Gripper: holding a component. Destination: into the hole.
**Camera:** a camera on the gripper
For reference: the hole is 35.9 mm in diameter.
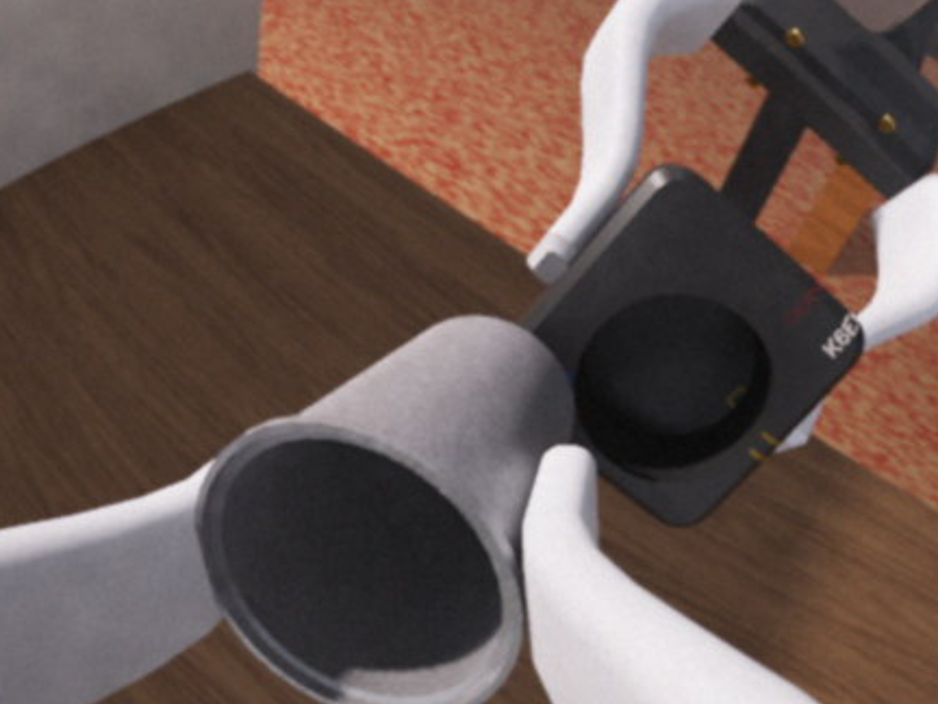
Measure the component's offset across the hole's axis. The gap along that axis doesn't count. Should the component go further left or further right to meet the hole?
right

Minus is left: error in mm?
-32.5 mm

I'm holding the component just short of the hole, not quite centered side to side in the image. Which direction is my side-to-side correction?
Rightward.

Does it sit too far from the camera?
Yes.

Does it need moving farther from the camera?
No.

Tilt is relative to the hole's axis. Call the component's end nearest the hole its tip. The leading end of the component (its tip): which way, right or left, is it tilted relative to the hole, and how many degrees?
Right, 3°

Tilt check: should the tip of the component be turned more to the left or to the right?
left
